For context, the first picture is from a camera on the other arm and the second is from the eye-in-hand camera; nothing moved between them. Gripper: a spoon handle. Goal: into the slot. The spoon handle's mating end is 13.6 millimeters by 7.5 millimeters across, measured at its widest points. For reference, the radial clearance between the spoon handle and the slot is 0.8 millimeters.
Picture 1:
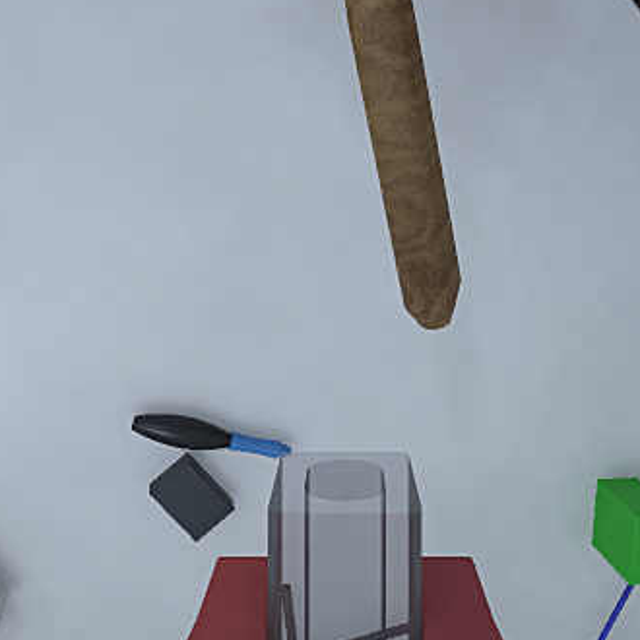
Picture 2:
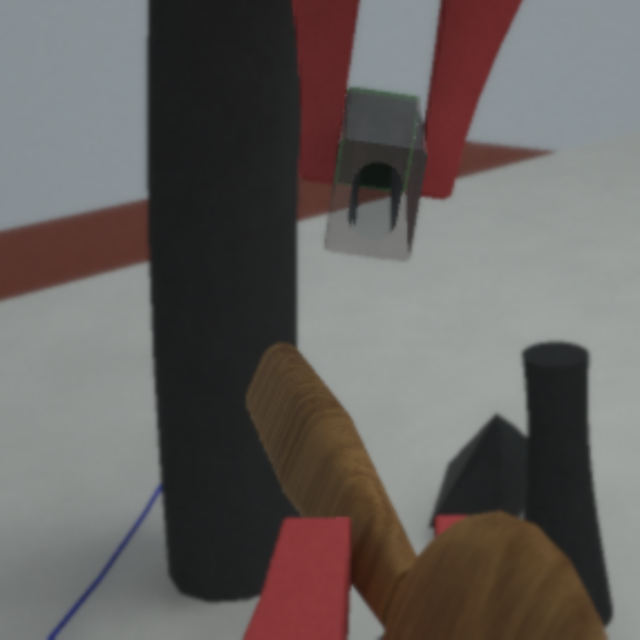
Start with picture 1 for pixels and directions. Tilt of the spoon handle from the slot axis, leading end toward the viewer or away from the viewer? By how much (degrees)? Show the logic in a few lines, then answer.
If it were straight, the spoon handle would be seen about 83° from end-on
It's seen about 63° from end-on
Its tail end leans 83 - 63 = 20° toward the viewer, so its leading end points away from the viewer
Answer: 20° away
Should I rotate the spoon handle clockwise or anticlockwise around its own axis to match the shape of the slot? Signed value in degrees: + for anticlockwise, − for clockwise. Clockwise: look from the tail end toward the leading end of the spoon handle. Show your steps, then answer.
Across its leading end, its midline runs from (423, 317) to (452, 315)
Matched to the slot, that would run from (423, 319) to (452, 313)
So it's rolled about 18° clockwise
Answer: 18
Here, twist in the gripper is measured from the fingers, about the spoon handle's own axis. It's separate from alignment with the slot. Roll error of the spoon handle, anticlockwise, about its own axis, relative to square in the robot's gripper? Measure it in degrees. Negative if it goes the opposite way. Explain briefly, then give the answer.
Across its leading end, its midline runs from (423, 317) to (452, 315)
Square in the fingers, that would run from (423, 320) to (452, 312)
So it's rolled about 24° clockwise
Answer: -24
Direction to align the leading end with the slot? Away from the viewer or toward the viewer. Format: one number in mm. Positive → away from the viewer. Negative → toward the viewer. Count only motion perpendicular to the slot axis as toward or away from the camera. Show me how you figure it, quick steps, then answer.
Picture 1: leading end at (437, 316), slot at (345, 478)
Picture 2: leading end at (271, 376), slot at (375, 201)
Let g be the gap along the axis, d the offset away from picture 1's camera, and s the offset to the right in picture 1
s ≈ 12.1 mm
In picture 1 it looks 23.2 mm out along the axis: 0.95 g + 0.3 d - 0.02 s = 23.2
In picture 2 it looks 31.2 mm out along the axis: 0.36 g + 0.92 d - 0.16 s = 31.2
Solving: g = 15.2 mm, d = 30.1 mm
Answer: -30.1
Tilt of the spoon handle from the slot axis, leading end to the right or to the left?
right
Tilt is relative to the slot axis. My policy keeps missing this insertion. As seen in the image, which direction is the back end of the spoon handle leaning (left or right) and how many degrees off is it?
Left, 10 degrees
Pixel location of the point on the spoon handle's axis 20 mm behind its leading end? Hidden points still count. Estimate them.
(414, 192)
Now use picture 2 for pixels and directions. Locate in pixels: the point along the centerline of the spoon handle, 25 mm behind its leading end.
(293, 413)
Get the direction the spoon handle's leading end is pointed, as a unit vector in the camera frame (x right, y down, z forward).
[-0.28, 0.02, 0.96]
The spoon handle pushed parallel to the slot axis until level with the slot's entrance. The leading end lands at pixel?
(280, 335)
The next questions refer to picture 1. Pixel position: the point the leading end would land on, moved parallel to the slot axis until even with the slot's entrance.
(437, 416)
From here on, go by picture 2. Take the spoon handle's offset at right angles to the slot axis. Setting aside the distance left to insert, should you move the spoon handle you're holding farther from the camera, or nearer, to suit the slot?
Nearer
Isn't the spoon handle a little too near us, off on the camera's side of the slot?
No
